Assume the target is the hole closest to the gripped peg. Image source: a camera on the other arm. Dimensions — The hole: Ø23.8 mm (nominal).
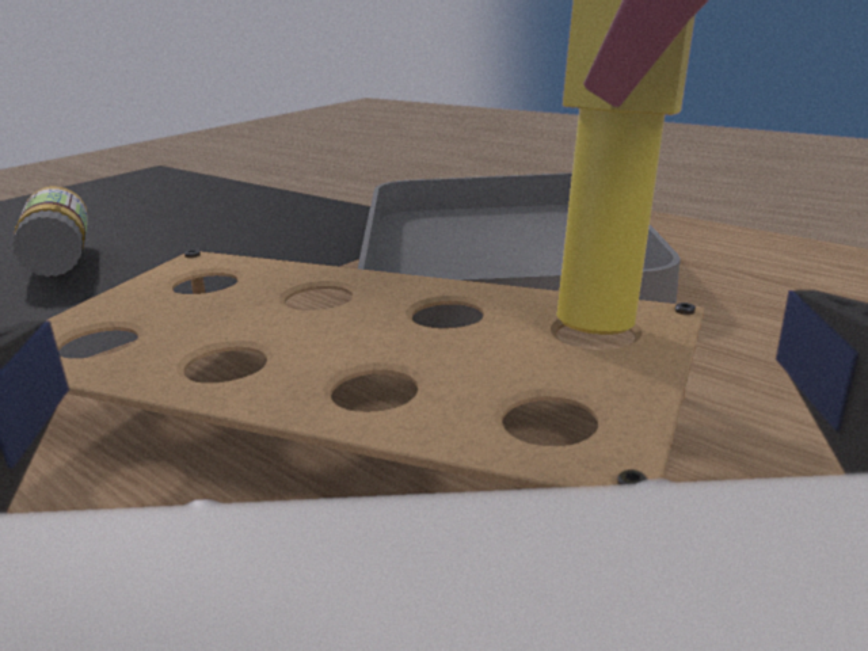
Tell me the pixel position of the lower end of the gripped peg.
(595, 323)
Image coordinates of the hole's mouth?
(595, 329)
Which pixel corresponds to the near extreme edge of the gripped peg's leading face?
(594, 334)
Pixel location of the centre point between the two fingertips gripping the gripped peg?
(609, 86)
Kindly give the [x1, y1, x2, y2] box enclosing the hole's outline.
[556, 314, 635, 347]
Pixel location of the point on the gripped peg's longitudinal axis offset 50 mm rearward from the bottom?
(616, 154)
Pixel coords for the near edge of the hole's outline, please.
(594, 346)
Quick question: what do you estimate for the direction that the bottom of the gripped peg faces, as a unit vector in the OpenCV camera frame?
[-0.06, 0.95, 0.31]
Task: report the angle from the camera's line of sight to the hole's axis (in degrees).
65.4°
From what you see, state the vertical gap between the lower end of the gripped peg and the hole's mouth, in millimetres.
3.0 mm
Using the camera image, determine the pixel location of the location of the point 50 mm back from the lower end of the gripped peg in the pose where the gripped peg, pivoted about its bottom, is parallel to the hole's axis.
(602, 157)
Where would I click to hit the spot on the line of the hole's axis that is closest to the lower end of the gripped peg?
(596, 320)
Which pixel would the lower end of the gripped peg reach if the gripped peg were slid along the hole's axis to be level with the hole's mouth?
(594, 333)
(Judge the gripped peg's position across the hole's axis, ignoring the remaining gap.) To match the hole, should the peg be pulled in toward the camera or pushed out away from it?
Pushed out
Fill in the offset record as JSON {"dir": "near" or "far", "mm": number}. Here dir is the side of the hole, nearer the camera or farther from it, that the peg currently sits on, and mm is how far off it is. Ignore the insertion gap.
{"dir": "near", "mm": 2.3}
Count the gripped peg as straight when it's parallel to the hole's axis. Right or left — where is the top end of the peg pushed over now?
It is pushed over to the right.
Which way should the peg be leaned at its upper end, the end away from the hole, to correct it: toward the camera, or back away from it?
Toward the camera
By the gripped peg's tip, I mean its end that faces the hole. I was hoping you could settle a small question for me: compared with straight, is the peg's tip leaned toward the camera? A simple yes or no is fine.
Yes
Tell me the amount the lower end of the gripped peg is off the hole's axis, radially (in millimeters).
2.4 mm
